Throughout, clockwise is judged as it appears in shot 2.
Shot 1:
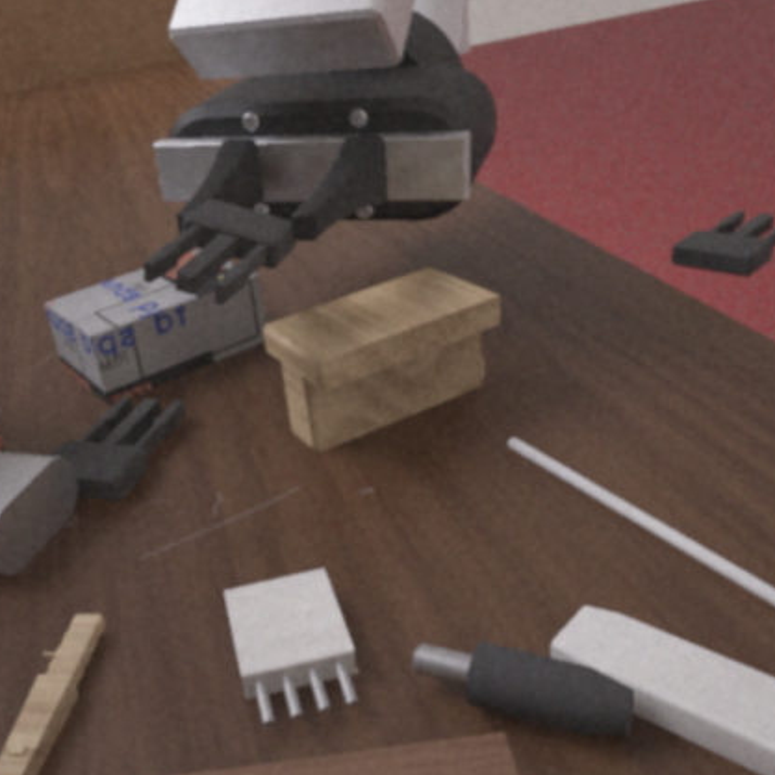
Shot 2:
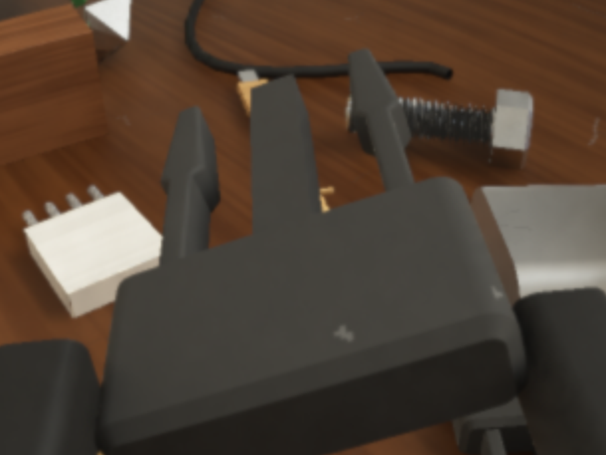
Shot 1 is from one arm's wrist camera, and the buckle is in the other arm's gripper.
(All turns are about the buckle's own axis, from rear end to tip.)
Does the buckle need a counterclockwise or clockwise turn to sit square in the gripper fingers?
Clockwise
